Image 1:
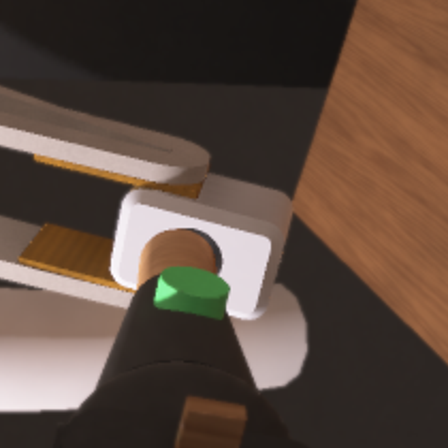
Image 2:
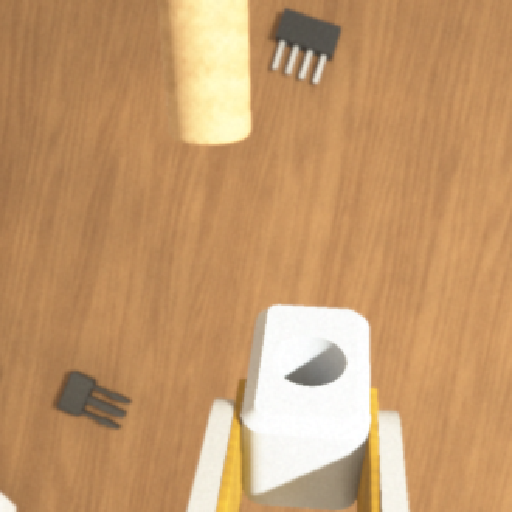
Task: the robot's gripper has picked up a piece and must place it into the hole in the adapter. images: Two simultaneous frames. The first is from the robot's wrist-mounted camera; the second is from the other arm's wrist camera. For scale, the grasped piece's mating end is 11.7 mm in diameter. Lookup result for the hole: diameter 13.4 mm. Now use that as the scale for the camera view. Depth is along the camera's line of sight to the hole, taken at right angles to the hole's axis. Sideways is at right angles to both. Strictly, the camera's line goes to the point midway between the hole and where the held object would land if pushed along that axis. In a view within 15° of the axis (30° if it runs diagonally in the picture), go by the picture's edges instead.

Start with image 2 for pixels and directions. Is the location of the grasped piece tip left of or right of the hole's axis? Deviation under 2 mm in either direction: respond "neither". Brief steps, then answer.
Leading end at (209, 133), hole at (310, 360)
Gap along the axis ≈ 40.9 mm
Pushed straight in, it lands at (220, 344)
Its miss has a component of 90.4 px left
Scale that way ≈ 5.49 px/mm
Offset = 90.4 / 5.49 = 16.5 mm
Final answer: left
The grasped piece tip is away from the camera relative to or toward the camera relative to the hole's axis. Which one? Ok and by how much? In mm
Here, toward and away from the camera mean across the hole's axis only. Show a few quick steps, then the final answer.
Image 2: leading end at (209, 133), hole at (310, 360)
Image 1: leading end at (177, 263), hole at (189, 259)
Let g be the gap along the axis, d the offset away from image 2's camera, and s the offset to the right in image 2
s ≈ -16.5 mm
In image 2 it looks 31.5 mm out along the axis: 0.73 g + 0.68 d + 0.06 s = 31.5
In image 1 it looks -1.4 mm across the axis (right is positive): 0.95 d + 0.31 s = -1.4
Solving: g = 40.9 mm, d = 3.9 mm
Final answer: away, 3.9 mm
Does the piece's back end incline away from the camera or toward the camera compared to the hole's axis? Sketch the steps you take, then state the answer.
If it were straight, the piece would be seen about 64° from end-on
It's seen about 76° from end-on
Its back end leans 76 - 64 = 12° away from the camera, so its leading end points toward the camera
Final answer: away
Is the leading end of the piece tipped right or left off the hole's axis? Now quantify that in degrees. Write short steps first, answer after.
Leading end at (209, 133)
10 mm back along its center line: (205, 58)
If it were straight, that would be at (206, 62)
The difference has a component of 1.6 px left
At about 7.42 px/mm, that's 1.6 / 7.42 = 0.2 mm
Its back end leans asin(0.2 / 10) = 1° that way, so its leading end points right
Final answer: right, 1°
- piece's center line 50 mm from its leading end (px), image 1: (176, 437)
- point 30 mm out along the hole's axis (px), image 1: (156, 322)
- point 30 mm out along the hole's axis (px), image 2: (320, 215)
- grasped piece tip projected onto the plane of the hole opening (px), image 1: (219, 185)
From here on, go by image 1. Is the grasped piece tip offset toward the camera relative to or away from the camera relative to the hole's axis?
toward
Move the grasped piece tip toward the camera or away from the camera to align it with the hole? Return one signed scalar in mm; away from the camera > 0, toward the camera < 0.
16.9
